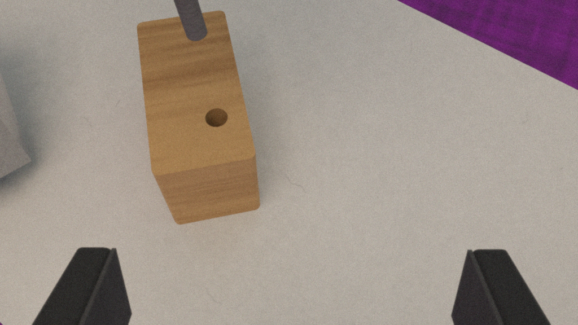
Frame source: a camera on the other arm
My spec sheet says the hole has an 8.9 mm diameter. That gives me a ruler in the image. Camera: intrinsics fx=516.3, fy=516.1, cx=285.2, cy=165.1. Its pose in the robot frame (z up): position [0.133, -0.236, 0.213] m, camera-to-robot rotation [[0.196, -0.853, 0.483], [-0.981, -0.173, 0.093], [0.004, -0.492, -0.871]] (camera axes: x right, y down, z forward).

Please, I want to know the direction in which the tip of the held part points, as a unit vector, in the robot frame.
[0.03, -0.09, -1.00]

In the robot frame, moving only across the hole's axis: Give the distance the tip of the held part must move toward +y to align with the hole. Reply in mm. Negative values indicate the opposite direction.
-2.2

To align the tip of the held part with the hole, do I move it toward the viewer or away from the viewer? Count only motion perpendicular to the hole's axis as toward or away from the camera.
toward

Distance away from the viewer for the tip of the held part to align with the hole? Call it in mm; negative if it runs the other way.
-3.2

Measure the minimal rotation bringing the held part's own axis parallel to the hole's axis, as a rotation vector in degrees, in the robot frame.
[5, 1, 0]

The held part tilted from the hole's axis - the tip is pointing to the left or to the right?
right

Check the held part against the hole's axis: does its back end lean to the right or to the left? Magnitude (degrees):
left, 5°
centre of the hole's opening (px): x=216, y=117
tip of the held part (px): x=196, y=32
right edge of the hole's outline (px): x=227, y=115
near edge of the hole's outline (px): x=218, y=126
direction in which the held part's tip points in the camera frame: [0.09, 0.48, 0.87]
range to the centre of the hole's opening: 20.4 cm
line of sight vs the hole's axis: 35°
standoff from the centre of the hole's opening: 43.1 mm
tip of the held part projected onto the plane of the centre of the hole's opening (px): x=212, y=111
